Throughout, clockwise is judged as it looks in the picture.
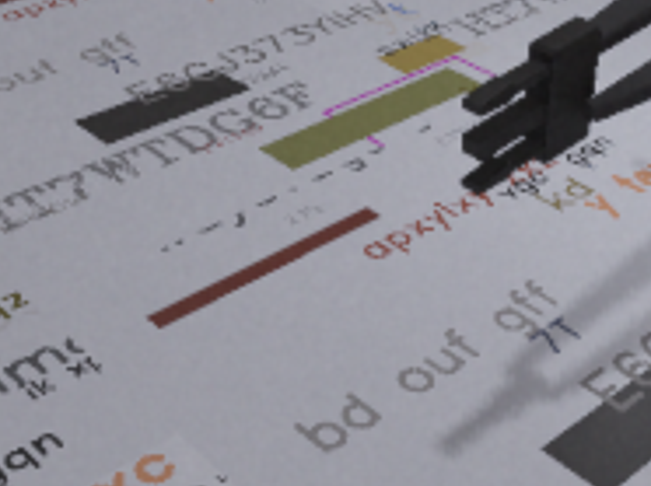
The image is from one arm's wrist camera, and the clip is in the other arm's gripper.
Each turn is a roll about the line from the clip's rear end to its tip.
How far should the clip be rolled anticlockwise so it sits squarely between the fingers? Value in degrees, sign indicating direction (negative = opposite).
-15
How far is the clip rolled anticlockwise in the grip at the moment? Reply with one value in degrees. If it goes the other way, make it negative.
+15
